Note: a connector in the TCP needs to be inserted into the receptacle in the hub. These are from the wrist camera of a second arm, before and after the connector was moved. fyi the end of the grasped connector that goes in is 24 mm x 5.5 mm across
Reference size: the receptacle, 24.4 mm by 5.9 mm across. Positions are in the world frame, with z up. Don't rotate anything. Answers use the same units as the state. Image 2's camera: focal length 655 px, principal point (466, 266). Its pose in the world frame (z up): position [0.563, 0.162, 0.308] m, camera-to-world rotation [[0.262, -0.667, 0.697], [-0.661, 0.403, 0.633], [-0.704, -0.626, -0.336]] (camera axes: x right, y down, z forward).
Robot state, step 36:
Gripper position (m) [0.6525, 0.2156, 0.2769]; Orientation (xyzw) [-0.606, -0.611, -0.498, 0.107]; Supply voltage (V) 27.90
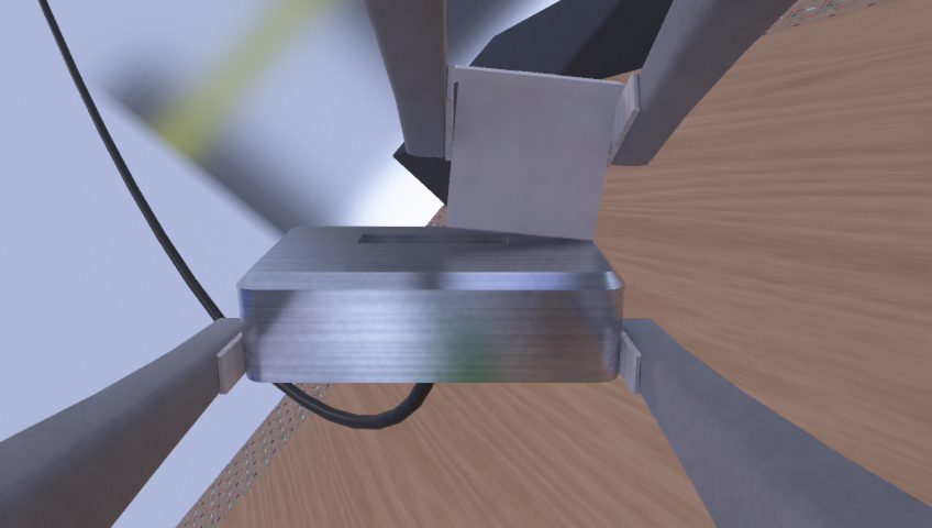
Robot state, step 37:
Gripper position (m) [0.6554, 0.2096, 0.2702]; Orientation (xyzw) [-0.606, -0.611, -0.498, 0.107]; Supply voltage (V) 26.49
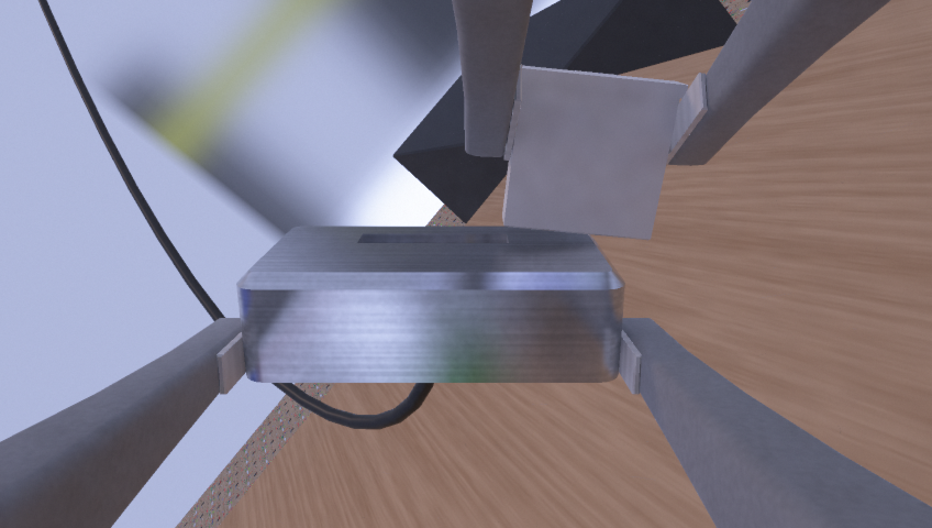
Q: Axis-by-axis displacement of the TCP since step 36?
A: [0.0029, -0.0060, -0.0067]
